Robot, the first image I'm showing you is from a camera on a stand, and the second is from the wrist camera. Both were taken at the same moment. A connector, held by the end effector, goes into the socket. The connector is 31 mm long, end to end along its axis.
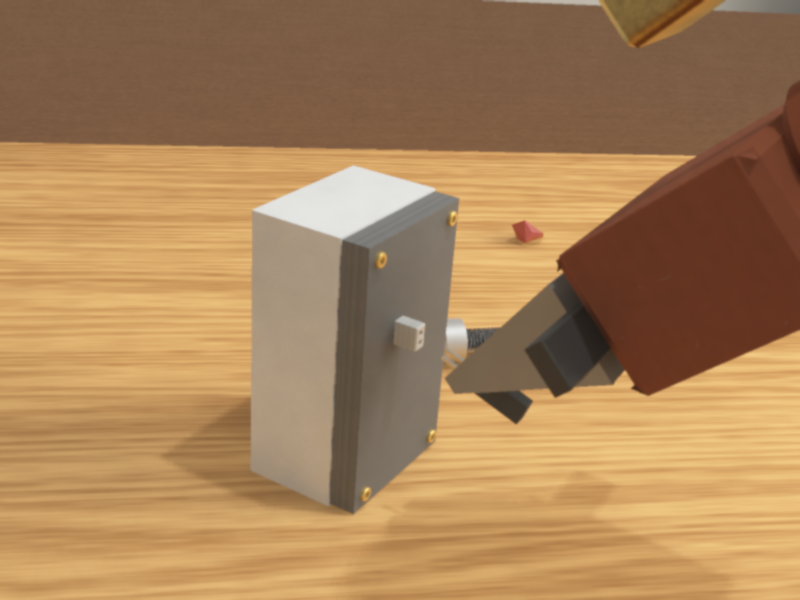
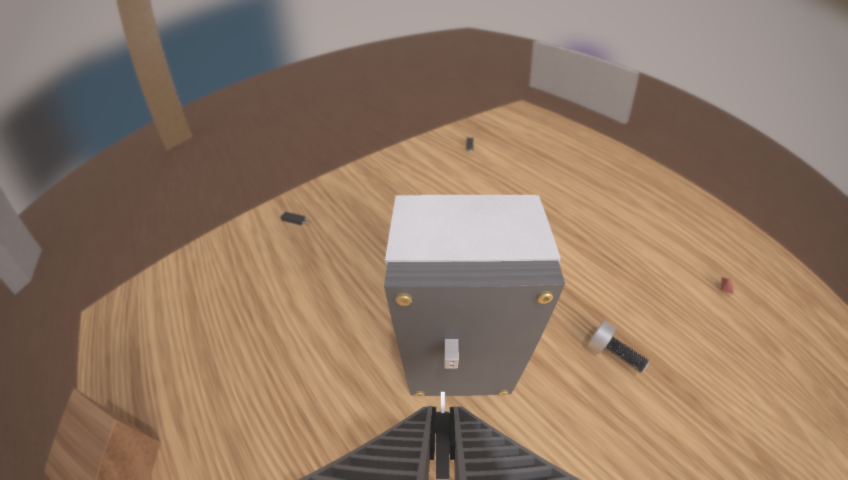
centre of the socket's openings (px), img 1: (420, 337)
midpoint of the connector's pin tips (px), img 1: (444, 353)
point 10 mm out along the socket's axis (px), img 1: (447, 347)
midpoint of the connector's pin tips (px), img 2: (442, 391)
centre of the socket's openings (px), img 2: (451, 364)
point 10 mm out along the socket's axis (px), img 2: (451, 389)
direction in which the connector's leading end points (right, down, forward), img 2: [0.00, -0.90, 0.43]
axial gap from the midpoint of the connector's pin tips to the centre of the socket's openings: 10.6 mm
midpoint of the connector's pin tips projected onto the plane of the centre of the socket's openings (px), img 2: (442, 364)
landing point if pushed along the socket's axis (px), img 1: (415, 342)
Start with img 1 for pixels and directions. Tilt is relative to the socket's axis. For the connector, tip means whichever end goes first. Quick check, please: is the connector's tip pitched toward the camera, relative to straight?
Yes
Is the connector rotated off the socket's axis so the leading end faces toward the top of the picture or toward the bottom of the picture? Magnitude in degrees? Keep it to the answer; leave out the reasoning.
up, 17°
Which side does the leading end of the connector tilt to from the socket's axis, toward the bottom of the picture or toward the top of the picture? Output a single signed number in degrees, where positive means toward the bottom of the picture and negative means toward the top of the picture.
-17
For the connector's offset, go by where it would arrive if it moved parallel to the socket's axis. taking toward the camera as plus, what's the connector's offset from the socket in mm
+2.3 mm
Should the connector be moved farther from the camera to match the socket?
Yes
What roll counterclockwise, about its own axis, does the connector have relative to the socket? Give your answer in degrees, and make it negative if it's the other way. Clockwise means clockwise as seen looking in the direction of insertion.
0
